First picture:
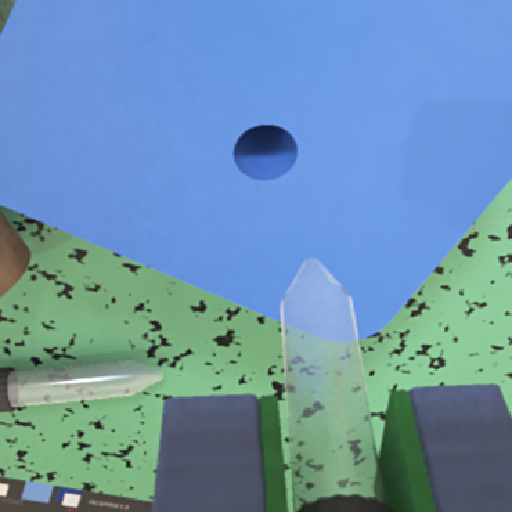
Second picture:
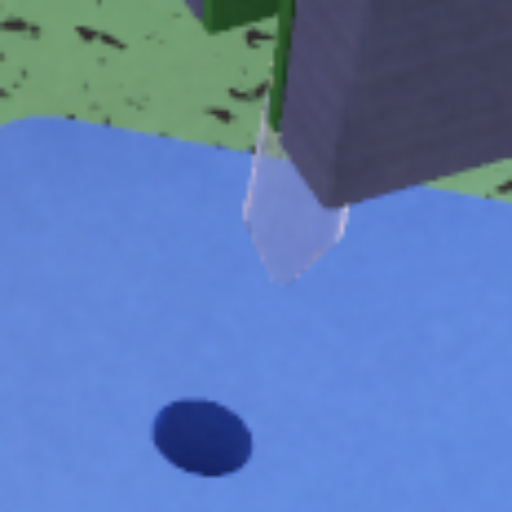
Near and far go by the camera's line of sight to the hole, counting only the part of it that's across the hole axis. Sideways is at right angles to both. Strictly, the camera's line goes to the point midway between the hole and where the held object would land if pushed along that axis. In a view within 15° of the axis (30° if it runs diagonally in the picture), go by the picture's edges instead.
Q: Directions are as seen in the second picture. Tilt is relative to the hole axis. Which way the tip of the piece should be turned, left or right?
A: It should be turned to the left.
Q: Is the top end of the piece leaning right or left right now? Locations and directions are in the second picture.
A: Left
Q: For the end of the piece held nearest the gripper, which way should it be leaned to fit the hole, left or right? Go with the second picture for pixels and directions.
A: right
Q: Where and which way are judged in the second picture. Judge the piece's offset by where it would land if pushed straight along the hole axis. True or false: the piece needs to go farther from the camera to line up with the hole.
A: True
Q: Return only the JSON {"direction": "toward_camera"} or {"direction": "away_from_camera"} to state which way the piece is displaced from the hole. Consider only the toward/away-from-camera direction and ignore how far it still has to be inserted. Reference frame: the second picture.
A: {"direction": "toward_camera"}
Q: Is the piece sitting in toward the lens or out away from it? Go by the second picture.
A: in
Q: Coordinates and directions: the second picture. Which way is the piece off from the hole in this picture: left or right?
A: right
